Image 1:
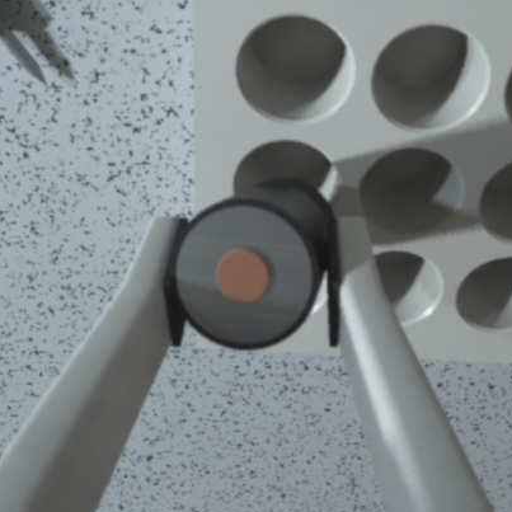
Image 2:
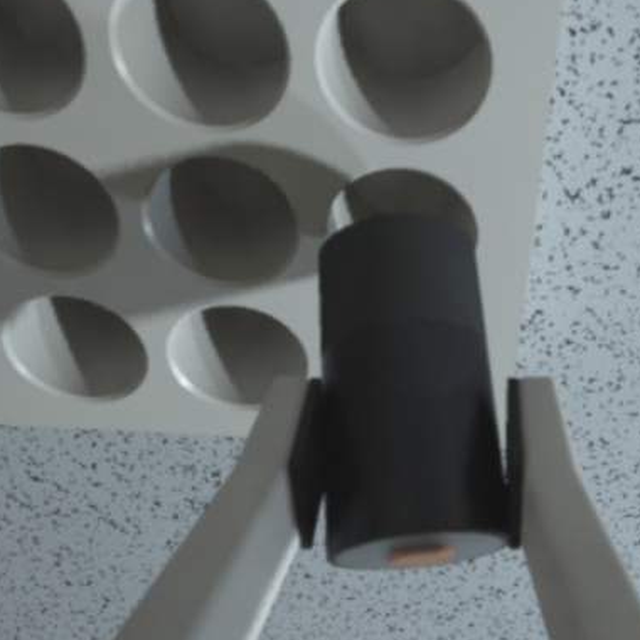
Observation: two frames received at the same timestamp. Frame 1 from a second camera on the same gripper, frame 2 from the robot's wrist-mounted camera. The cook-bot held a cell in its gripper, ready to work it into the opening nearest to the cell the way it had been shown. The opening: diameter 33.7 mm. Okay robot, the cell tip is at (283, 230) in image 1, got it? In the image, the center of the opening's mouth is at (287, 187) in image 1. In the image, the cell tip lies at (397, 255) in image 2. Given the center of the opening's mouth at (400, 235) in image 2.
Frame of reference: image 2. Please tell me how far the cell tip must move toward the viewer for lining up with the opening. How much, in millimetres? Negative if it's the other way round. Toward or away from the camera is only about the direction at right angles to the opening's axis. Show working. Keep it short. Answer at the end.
Image 2: leading end at (397, 255), opening at (400, 235)
Image 1: leading end at (283, 230), opening at (287, 187)
Let g be the gap along the axis, d the offset away from image 2's camera, and s the offset to the right in image 2
s ≈ -0.1 mm
In image 2 it looks 4.2 mm out along the axis: 0.54 g + 0.84 d = 4.2
In image 1 it looks 13.2 mm out along the axis: 0.53 g - 0.84 d - 0.1 s = 13.2
Solving: g = 16.3 mm, d = -5.4 mm
Final answer: -5.4
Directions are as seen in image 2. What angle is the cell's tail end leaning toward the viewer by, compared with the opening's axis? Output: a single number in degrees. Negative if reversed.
-25
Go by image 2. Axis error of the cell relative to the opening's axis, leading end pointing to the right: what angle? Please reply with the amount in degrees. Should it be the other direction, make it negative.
-11
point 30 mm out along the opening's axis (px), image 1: (285, 242)
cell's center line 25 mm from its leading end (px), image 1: (270, 244)
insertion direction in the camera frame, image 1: [0.00, -0.46, 0.89]
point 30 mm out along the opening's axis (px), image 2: (389, 315)
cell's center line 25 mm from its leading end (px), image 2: (405, 364)
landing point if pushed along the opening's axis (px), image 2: (402, 215)
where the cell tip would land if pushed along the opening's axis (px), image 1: (285, 201)
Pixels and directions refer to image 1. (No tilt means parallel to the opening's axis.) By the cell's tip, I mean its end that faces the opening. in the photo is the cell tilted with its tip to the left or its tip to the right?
right
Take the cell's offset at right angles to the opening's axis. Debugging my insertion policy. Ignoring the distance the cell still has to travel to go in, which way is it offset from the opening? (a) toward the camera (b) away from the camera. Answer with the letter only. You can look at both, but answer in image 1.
b
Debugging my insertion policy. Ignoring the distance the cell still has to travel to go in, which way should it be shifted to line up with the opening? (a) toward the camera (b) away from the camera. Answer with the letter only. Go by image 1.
a
